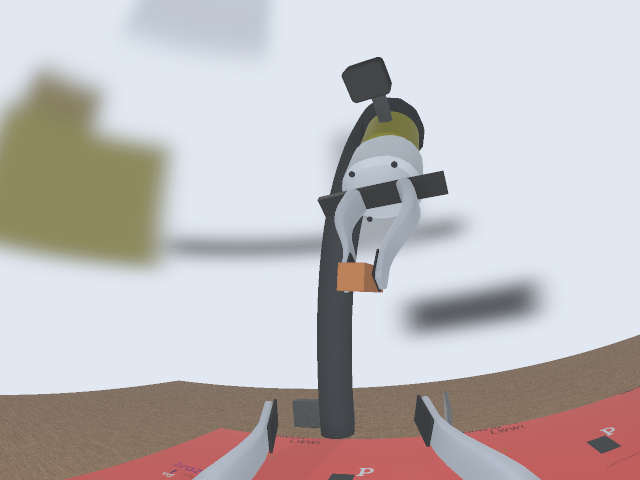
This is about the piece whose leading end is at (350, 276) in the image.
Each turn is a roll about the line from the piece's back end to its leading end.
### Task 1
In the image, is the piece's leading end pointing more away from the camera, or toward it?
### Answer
toward
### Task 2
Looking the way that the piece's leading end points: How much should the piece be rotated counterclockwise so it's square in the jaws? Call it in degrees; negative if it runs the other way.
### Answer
-7
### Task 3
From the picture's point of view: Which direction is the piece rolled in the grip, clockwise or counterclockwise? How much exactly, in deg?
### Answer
clockwise, 7°
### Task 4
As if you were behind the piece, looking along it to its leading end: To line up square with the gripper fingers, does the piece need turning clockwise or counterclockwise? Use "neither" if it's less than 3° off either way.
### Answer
clockwise
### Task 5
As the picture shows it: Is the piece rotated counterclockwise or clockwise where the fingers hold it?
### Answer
clockwise
